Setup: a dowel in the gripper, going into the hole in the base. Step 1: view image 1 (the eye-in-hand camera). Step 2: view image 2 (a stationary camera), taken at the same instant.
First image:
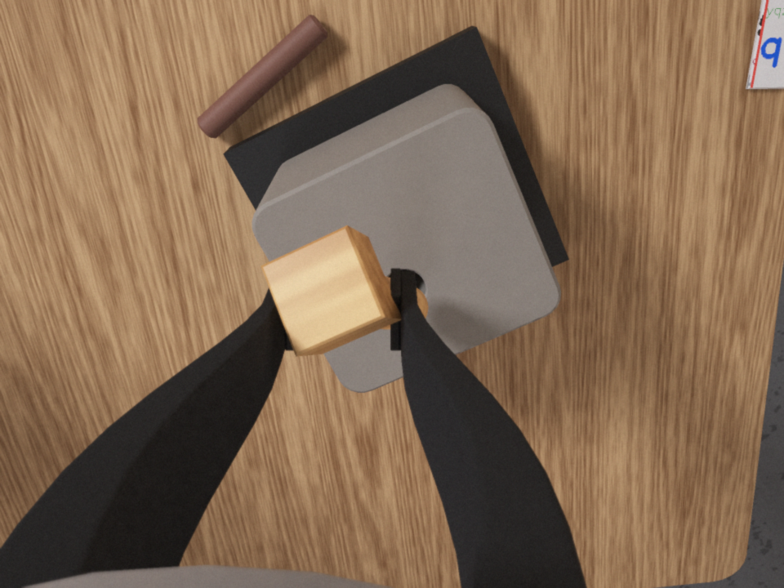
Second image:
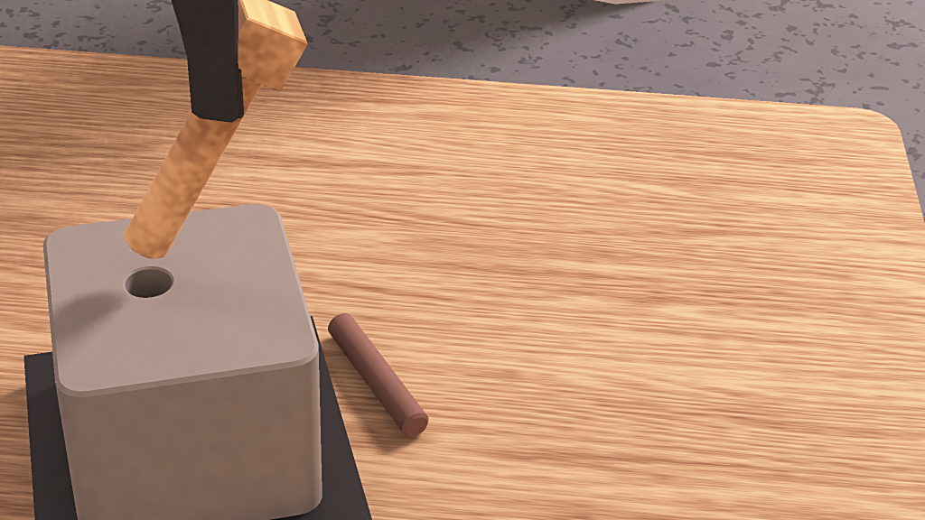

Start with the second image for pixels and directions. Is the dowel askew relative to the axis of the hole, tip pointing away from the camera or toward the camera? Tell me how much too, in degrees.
toward, 3 degrees
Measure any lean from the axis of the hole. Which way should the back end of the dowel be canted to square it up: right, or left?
It should be canted left.
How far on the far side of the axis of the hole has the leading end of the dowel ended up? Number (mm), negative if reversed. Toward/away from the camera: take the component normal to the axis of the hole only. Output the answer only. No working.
-0.1
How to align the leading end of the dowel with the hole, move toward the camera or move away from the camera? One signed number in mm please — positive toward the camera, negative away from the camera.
-0.1
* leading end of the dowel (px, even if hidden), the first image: (406, 307)
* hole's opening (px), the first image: (404, 290)
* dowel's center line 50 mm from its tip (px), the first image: (361, 298)
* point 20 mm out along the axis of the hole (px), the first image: (407, 318)
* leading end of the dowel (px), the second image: (144, 246)
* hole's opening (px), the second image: (148, 281)
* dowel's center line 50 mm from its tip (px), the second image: (224, 101)
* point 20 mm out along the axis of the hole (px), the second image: (142, 224)
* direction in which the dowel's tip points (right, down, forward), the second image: [-0.51, 0.77, 0.40]
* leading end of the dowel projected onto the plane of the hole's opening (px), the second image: (147, 282)
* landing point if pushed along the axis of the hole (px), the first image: (404, 290)
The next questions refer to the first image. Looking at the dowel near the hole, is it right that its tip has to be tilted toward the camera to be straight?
Yes
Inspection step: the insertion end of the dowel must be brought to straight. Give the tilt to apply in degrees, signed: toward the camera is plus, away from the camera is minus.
28°
